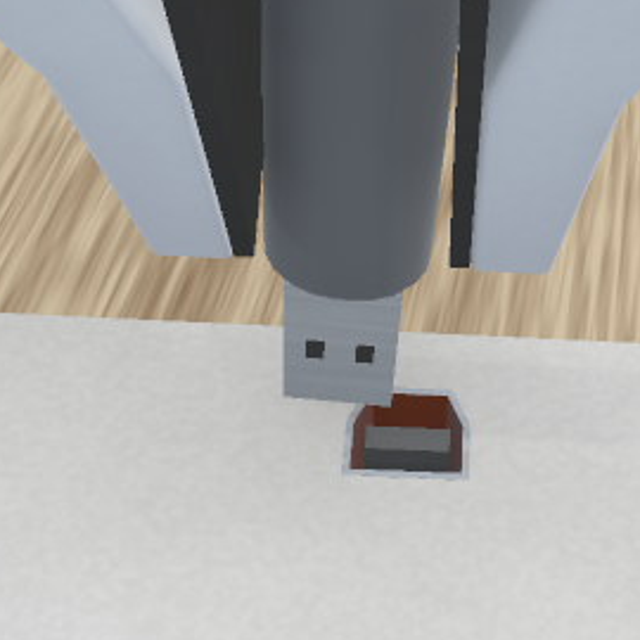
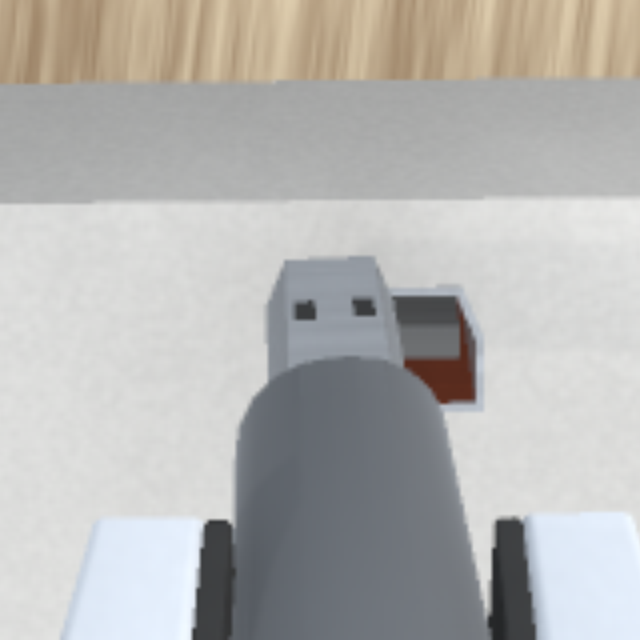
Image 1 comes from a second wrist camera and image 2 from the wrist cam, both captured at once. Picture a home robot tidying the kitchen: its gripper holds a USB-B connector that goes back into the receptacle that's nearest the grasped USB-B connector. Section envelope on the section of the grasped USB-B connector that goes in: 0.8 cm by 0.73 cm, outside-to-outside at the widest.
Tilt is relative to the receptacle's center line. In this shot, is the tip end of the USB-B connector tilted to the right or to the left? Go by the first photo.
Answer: It's tilted to the left.
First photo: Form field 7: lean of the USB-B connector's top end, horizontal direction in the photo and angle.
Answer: Right, 4°
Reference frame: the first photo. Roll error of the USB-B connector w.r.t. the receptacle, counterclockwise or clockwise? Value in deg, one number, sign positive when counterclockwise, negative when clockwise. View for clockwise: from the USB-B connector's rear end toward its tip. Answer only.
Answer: 0
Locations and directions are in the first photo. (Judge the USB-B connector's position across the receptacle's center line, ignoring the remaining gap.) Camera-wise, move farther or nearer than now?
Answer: Nearer
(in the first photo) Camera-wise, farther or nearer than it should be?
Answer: Farther
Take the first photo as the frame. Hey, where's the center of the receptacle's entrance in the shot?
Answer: (408, 432)
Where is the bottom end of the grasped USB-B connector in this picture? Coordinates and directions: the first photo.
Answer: (340, 368)
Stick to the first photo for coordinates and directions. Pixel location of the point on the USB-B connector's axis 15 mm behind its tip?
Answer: (349, 217)
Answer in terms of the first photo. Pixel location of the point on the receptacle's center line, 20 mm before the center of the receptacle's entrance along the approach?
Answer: (410, 232)
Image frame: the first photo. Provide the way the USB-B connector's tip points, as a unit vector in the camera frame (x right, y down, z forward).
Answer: [-0.13, 0.61, 0.78]
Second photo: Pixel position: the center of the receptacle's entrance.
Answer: (412, 349)
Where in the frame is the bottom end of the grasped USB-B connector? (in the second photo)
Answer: (329, 310)
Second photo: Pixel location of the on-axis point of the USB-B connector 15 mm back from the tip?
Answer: (345, 480)
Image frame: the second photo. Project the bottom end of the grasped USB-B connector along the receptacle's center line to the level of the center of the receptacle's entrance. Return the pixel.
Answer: (330, 290)
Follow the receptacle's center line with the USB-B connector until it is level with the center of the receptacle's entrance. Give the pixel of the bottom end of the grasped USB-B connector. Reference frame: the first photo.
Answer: (341, 386)
